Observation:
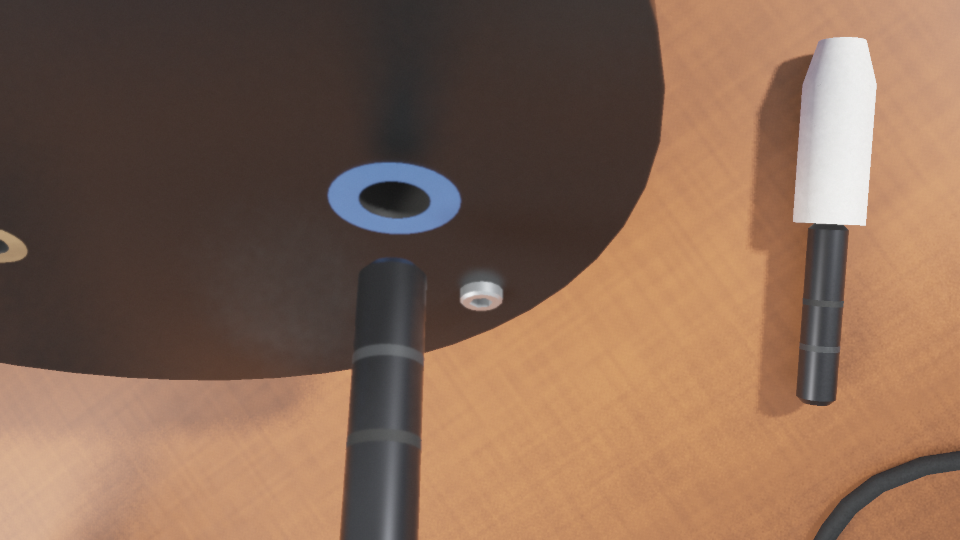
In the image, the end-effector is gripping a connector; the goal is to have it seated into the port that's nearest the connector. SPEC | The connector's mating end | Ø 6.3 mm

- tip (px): (393, 268)
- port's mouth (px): (394, 200)
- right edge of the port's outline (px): (430, 202)
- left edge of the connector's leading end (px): (369, 267)
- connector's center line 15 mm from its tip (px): (385, 423)
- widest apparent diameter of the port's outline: 72 px
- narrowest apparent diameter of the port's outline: 38 px
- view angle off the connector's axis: 62 deg
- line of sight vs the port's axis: 58 deg
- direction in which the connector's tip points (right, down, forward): [0.00, -0.89, 0.46]
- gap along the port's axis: 6.4 mm
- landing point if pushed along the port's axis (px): (396, 209)
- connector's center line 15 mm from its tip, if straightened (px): (385, 423)

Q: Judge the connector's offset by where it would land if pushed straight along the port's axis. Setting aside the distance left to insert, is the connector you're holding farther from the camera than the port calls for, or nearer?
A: Farther

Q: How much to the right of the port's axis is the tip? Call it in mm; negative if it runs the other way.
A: 0.2

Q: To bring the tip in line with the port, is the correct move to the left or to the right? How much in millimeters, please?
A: left, 0.2 mm
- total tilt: 0 deg
